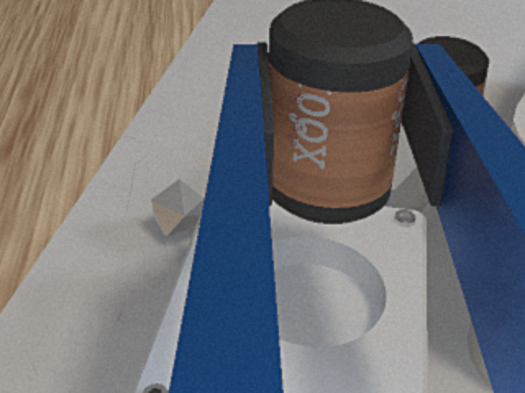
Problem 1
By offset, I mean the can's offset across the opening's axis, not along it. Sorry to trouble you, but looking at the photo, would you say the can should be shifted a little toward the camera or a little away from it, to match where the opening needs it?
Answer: away

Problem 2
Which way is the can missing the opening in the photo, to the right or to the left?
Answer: It's missing it to the right.
